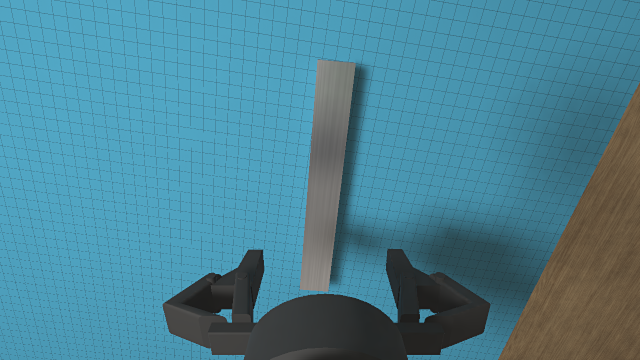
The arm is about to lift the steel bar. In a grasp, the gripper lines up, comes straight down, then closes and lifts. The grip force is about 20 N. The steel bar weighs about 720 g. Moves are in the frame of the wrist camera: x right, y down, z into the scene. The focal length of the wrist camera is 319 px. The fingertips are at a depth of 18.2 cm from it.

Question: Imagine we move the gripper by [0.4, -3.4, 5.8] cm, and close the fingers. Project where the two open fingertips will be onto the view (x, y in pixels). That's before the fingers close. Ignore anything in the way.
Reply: [282, 195] and [375, 194]

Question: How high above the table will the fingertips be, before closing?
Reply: 2.8 cm

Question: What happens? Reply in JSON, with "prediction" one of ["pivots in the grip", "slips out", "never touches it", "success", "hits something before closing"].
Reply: {"prediction": "never touches it"}

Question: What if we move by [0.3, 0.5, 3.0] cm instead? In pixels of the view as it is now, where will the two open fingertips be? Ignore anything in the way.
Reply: [276, 255] and [381, 255]

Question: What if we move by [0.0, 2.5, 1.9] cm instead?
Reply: [268, 292] and [380, 291]
